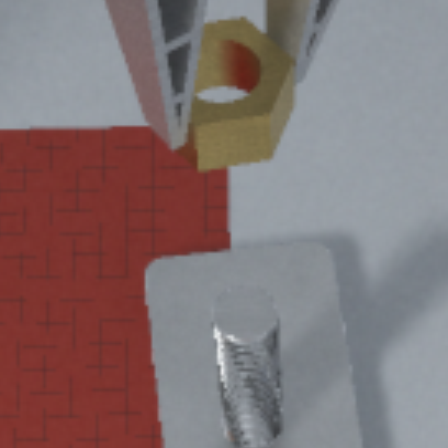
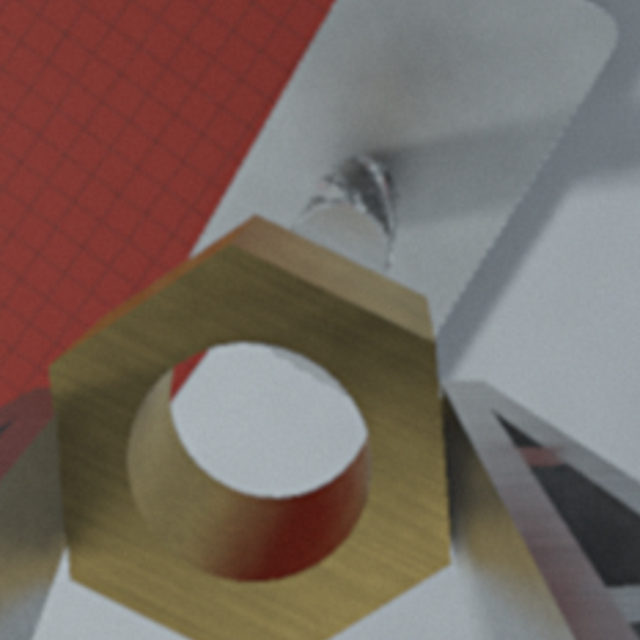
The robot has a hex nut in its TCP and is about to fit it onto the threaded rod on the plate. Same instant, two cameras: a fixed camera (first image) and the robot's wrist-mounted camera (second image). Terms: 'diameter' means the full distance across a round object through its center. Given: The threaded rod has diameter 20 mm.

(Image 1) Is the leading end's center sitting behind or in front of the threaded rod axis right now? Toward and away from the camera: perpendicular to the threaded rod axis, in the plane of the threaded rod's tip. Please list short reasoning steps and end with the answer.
Image 1: leading end at (223, 117), threaded rod at (245, 312)
Image 2: leading end at (271, 397), threaded rod at (337, 255)
Let g be the gap along the axis, d the offset away from image 1's camera, and s the offset to the right in image 1
s ≈ -2.2 mm
In image 1 it looks 48.8 mm out along the axis: 0.54 g + 0.84 d = 48.8
In image 2 it looks 15.5 mm out along the axis: 0.24 g - 0.95 d + 0.22 s = 15.5
Solving: g = 83.7 mm, d = 4.3 mm
Final answer: behind
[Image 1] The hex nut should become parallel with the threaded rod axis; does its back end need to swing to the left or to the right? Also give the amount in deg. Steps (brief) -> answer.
Leading end at (223, 117)
10 mm back along its center line: (221, 90)
If it were straight, that would be at (221, 92)
The difference has a component of 0.5 px to the right
At about 4.03 px/mm, that's 0.5 / 4.03 = 0.1 mm
Its back end leans asin(0.1 / 10) = 1° that way, so its leading end points to the left
Final answer: 1° left
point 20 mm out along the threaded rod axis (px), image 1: (242, 273)
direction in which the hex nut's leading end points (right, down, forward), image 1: [-0.03, 0.47, 0.88]
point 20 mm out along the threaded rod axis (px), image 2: (326, 283)
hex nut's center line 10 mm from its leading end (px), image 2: (259, 433)
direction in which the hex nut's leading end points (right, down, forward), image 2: [0.06, -0.08, 0.99]
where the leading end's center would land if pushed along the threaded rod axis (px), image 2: (340, 229)
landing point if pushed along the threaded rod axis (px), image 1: (236, 300)
